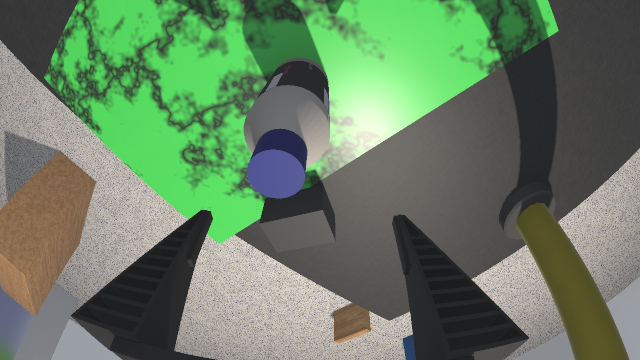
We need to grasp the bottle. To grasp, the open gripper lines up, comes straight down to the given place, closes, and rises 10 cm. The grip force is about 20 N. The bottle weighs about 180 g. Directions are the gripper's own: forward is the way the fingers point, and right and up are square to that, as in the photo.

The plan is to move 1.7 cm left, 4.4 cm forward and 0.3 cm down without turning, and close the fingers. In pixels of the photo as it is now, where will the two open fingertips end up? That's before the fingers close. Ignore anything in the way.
(210, 170) and (351, 172)

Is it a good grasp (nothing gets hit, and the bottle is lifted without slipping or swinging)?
No
